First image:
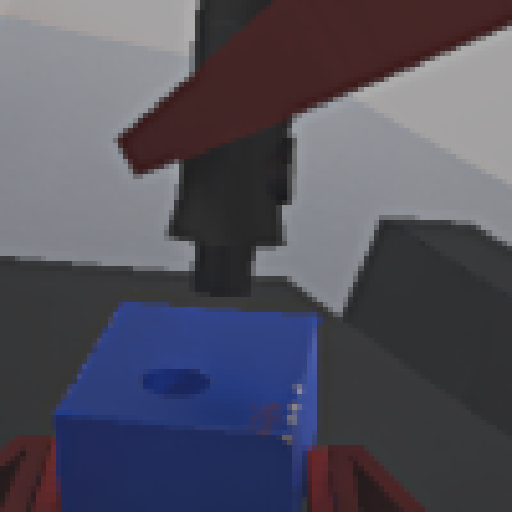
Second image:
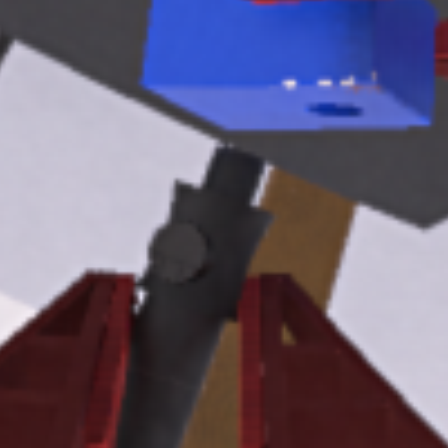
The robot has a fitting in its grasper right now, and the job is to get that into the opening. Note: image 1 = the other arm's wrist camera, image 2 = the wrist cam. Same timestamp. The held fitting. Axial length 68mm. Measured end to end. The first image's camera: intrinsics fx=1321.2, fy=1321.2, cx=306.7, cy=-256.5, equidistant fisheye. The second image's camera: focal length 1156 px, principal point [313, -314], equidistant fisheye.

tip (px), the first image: [221, 292]
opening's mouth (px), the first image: [175, 381]
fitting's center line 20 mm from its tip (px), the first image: [234, 113]
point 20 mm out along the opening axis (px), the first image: [174, 203]
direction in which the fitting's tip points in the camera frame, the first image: [-0.07, 0.96, -0.27]
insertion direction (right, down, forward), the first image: [-0.02, 1.00, -0.02]
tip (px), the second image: [241, 153]
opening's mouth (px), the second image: [335, 110]
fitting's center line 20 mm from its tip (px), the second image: [187, 303]
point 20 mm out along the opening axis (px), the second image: [324, 270]
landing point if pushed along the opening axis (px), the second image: [246, 106]
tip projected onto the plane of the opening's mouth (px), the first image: [221, 342]
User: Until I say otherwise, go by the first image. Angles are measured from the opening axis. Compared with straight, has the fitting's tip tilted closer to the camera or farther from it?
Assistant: Closer to the camera.
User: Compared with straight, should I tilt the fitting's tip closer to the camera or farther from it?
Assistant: Farther from the camera.
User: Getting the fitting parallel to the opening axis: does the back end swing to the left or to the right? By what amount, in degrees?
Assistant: left, 4 deg
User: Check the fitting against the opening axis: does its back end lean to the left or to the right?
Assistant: right
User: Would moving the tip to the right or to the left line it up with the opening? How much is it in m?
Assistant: left, 0.0049 m
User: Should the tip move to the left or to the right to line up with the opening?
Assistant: left
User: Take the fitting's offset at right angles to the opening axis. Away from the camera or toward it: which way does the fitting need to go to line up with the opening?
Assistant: toward
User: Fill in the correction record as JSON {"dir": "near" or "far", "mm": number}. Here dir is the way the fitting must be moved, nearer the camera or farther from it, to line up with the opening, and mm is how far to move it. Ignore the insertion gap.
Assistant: {"dir": "near", "mm": 9.9}
